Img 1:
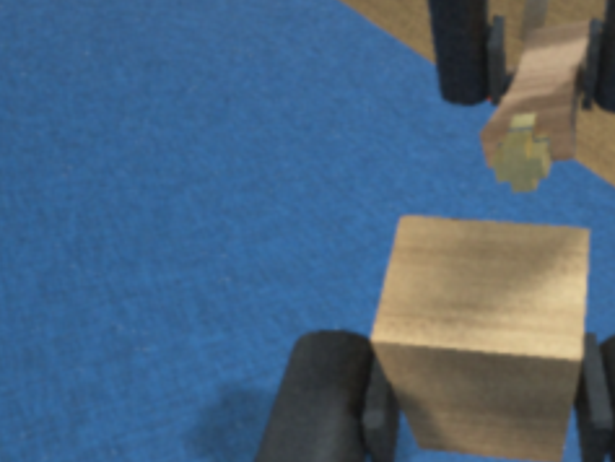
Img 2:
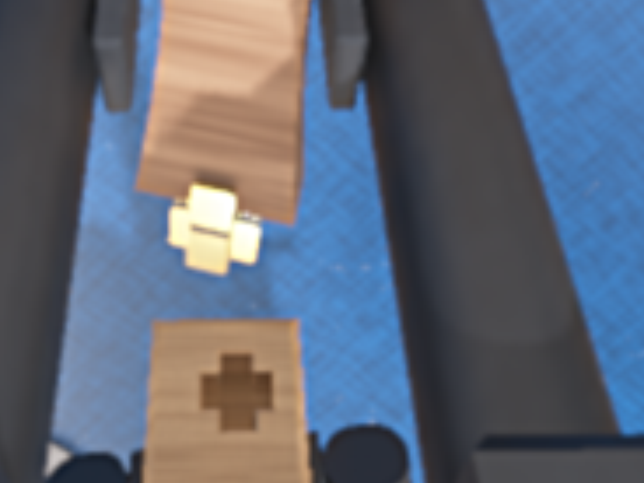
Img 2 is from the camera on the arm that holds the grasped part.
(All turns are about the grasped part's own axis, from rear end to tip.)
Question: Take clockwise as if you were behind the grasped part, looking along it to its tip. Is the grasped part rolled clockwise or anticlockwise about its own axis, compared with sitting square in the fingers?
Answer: clockwise

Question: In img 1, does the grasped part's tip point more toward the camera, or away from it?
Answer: toward

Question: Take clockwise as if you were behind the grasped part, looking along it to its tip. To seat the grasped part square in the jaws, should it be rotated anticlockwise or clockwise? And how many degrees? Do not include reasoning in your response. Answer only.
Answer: anticlockwise, 13.2 degrees

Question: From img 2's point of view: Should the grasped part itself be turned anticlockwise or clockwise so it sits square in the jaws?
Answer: anticlockwise

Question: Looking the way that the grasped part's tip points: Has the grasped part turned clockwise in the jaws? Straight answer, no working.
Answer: yes
